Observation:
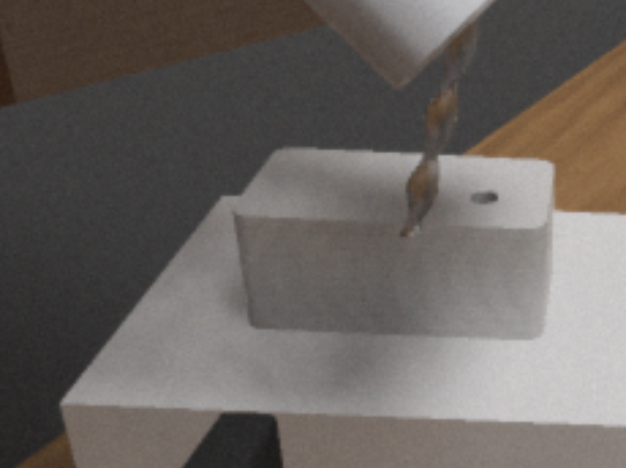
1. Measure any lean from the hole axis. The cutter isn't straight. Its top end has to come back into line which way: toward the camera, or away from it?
away
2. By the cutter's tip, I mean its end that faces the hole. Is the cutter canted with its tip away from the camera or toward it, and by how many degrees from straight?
Tip away from the camera, 4°
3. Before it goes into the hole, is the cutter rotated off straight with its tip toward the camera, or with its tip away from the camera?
It's rotated with its tip away from the camera.
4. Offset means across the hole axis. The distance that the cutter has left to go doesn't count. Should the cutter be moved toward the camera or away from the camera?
away from the camera
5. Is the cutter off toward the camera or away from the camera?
toward the camera
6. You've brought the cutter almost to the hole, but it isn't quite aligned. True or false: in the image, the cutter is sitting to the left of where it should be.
True
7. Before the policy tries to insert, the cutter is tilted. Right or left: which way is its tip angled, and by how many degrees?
Left, 14 degrees
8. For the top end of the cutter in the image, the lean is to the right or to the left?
right
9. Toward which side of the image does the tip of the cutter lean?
Left
